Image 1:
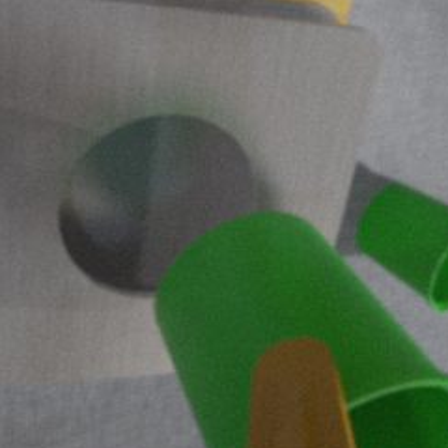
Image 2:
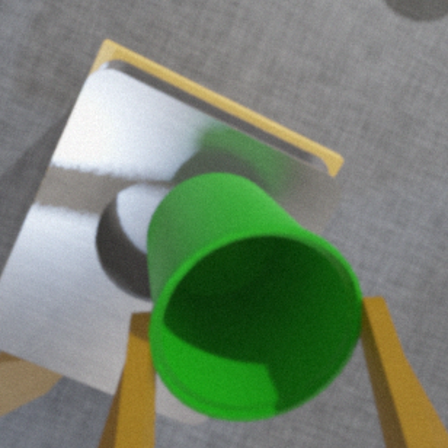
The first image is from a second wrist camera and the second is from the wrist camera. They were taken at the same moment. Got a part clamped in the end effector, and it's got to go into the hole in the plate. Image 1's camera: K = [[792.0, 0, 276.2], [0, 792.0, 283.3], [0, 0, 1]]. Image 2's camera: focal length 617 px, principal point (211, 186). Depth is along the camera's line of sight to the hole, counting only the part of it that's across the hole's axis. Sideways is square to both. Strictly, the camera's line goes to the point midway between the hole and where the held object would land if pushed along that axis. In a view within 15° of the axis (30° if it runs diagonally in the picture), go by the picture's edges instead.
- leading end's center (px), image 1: (243, 286)
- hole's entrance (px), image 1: (163, 212)
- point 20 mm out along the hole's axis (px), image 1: (196, 266)
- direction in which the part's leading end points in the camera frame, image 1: [-0.42, -0.65, 0.63]
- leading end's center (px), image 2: (213, 237)
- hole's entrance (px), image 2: (162, 244)
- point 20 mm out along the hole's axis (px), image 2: (157, 278)
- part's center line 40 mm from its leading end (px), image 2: (254, 318)
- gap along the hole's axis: 12.4 mm
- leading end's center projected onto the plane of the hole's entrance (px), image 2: (213, 219)
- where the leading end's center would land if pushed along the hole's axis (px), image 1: (221, 253)

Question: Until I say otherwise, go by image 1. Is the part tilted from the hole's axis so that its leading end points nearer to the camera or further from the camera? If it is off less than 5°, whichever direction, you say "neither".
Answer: nearer

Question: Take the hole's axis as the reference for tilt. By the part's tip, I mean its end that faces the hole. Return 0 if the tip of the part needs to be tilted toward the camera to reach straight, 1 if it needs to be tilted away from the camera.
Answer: 1

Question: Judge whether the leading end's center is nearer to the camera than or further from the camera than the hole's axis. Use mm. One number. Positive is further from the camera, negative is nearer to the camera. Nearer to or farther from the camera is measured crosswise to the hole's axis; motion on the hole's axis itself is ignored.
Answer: 15.2

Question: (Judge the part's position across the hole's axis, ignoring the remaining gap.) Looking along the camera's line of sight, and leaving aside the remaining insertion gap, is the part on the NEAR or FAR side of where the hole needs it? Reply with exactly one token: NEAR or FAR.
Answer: FAR

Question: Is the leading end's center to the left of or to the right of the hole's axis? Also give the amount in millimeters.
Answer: right, 5.1 mm

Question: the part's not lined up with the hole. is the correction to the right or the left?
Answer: to the left

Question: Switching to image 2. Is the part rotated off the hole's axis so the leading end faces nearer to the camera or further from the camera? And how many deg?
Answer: further, 1°
